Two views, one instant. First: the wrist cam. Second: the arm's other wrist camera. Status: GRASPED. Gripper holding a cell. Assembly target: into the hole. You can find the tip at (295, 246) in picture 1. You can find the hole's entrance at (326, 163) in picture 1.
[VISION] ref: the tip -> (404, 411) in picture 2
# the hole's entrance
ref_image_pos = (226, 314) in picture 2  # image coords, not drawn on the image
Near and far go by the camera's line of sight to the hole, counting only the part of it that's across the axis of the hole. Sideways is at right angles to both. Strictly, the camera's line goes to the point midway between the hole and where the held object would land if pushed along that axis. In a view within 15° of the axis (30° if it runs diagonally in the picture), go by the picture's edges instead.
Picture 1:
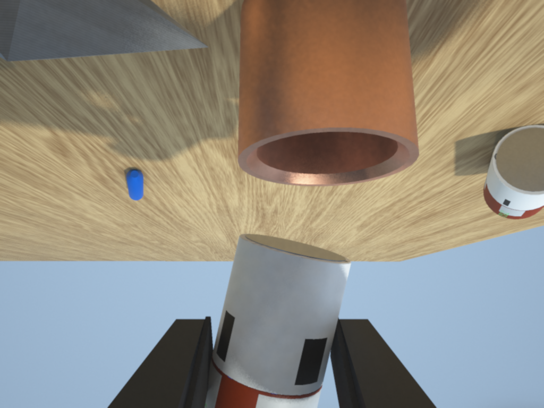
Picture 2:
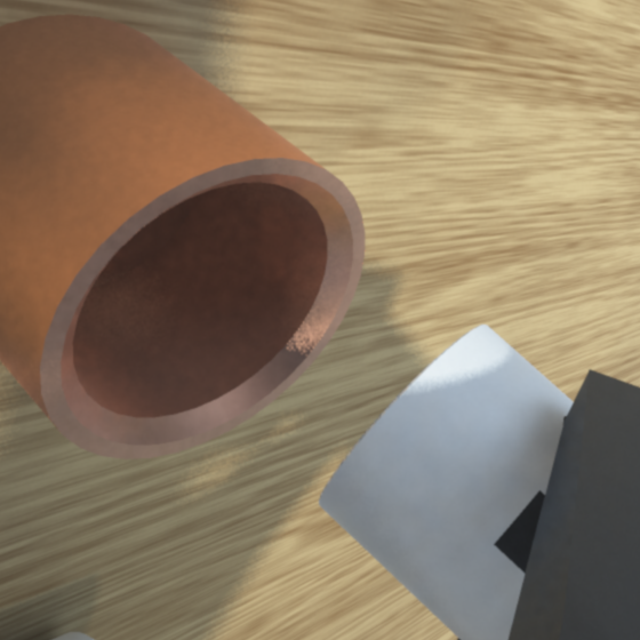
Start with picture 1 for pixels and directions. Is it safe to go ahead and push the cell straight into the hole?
Not yet. Swing the cell's back end 14° to the right and 13° toward the viewer, pivoting on its tip. Shift the cell 0.70 cm to the right and 1.33 cm toward the viewer. Then guide it straight in.
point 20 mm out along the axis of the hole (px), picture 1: (329, 262)
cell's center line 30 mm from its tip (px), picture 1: (266, 373)
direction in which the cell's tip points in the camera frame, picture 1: [0.22, -0.97, -0.02]
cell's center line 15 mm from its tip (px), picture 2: (506, 504)
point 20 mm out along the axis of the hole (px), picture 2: (353, 432)
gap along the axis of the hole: 1.53 cm
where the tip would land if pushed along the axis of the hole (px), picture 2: (317, 334)
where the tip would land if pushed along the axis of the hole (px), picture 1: (294, 181)
